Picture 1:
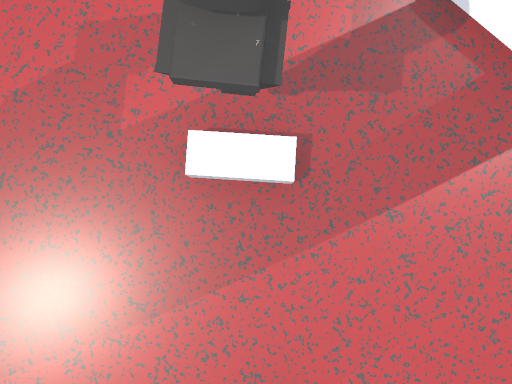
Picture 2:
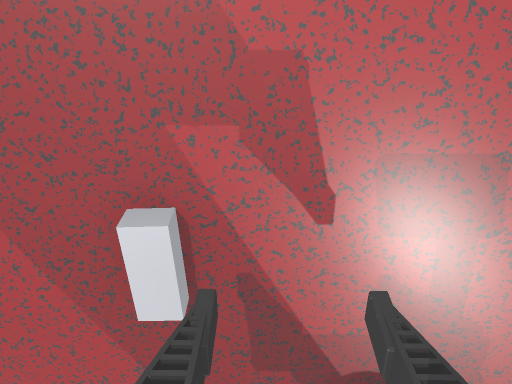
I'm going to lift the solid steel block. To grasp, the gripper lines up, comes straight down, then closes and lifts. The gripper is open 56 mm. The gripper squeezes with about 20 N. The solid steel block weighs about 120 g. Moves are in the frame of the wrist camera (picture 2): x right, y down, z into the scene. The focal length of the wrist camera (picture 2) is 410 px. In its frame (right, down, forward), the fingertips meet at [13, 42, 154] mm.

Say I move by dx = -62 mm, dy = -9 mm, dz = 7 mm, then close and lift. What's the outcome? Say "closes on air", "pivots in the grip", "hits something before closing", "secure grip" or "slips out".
closes on air

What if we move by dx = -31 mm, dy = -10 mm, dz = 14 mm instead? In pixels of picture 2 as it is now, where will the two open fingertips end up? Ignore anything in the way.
[146, 268] and [282, 270]

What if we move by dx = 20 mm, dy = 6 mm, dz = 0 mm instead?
[271, 319] and [420, 321]

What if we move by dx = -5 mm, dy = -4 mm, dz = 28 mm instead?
[212, 277] and [338, 279]

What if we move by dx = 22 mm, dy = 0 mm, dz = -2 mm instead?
[275, 304] and [426, 306]
